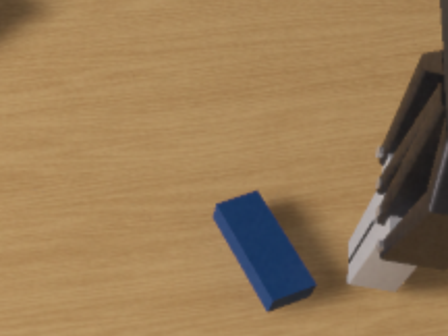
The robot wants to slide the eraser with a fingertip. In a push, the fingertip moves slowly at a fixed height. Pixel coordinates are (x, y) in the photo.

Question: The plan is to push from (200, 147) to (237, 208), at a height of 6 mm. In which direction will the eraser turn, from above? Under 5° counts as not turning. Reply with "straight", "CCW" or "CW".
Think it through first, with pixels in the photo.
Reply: In the photo, it goes mostly down.
The center of mass is at (262, 249).
The push's line passes through the center of mass.
Pushing down, through the center of mass, slides it with almost no turn.
Answer: straight
